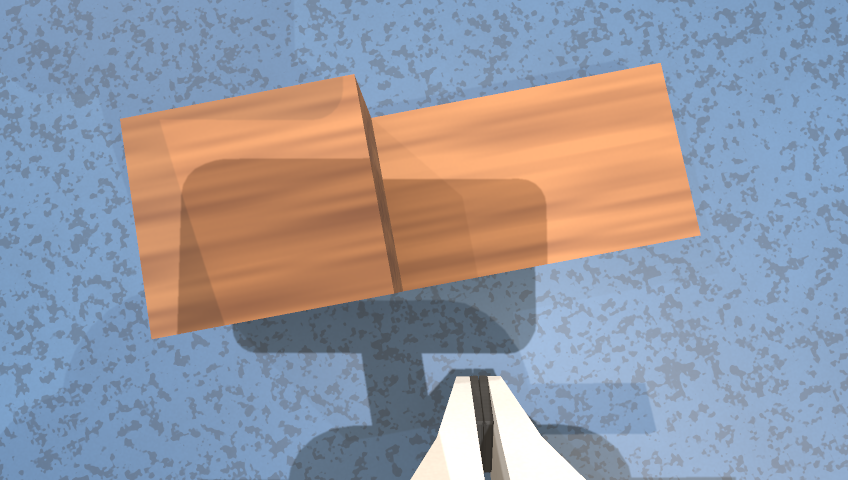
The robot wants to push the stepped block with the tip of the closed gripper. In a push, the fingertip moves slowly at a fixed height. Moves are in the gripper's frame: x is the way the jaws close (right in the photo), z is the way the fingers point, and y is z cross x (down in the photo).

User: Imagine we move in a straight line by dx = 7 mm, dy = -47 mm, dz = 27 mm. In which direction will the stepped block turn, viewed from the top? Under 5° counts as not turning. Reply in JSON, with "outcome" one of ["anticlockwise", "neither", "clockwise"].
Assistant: {"outcome": "anticlockwise"}
